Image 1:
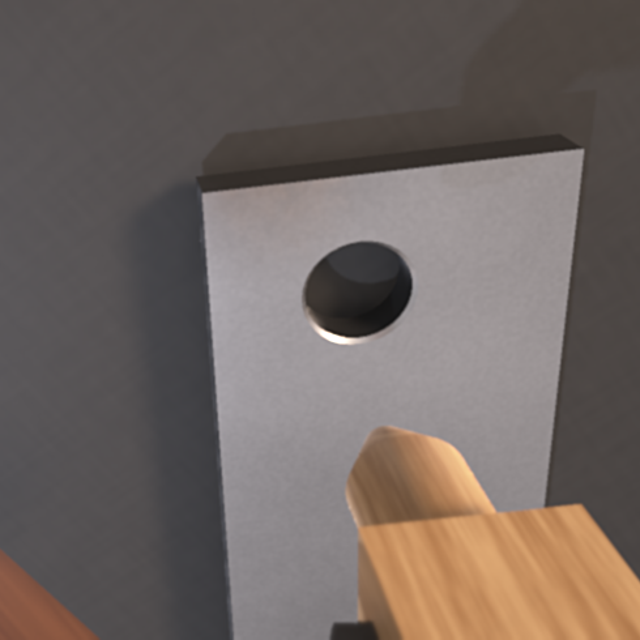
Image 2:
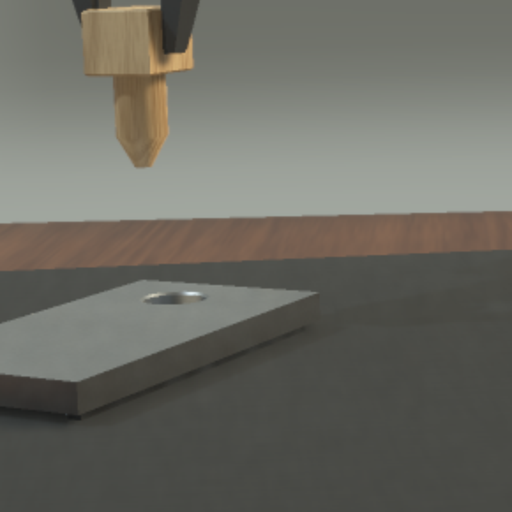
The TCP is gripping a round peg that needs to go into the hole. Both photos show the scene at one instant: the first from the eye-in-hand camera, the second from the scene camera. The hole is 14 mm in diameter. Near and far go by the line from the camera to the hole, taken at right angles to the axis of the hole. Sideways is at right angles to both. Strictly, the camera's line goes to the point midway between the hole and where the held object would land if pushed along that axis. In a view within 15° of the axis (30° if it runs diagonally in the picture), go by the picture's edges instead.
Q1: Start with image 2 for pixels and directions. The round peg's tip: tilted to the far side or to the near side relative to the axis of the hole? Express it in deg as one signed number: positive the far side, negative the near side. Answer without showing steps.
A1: 0

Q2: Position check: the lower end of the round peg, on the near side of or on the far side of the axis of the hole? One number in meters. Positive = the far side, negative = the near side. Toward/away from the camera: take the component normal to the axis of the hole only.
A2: 0.0023

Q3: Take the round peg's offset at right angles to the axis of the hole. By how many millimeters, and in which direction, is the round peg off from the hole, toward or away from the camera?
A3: 2.3 mm away from the camera
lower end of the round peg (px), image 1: [383, 440]
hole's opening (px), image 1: [359, 293]
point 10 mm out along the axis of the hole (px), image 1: [383, 332]
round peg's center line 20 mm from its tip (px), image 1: [458, 588]
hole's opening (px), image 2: [174, 298]
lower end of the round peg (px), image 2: [143, 166]
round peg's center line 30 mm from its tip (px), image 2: [137, 30]
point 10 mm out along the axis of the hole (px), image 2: [172, 252]
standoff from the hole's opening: 0.0290 m
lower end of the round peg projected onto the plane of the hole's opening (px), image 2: [149, 297]
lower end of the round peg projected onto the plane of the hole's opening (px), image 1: [315, 306]
